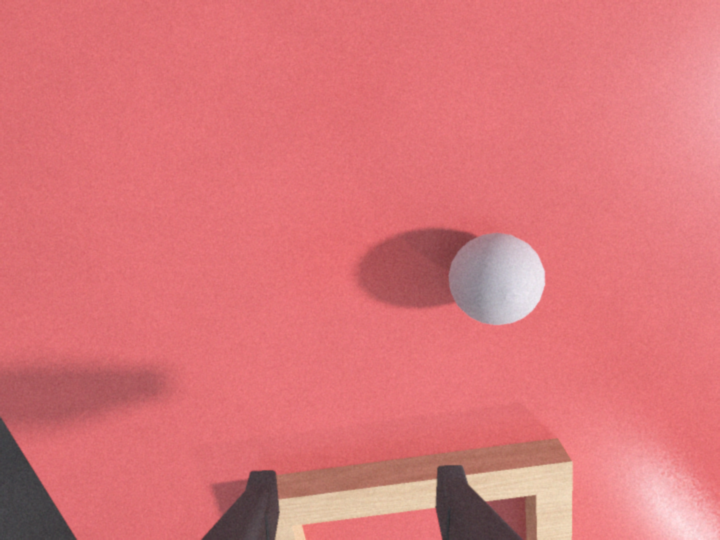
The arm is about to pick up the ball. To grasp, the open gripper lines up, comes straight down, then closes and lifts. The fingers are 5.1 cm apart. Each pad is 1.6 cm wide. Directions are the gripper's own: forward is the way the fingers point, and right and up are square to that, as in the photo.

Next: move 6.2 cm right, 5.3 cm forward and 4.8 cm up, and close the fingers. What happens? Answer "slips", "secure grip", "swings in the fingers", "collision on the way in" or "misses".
slips

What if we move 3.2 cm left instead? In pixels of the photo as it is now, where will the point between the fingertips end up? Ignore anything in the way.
(258, 492)

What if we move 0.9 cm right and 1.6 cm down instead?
(385, 525)

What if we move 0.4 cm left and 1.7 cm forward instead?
(345, 452)

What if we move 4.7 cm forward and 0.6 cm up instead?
(355, 389)

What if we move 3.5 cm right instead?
(466, 486)

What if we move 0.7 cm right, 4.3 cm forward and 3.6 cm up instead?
(372, 328)
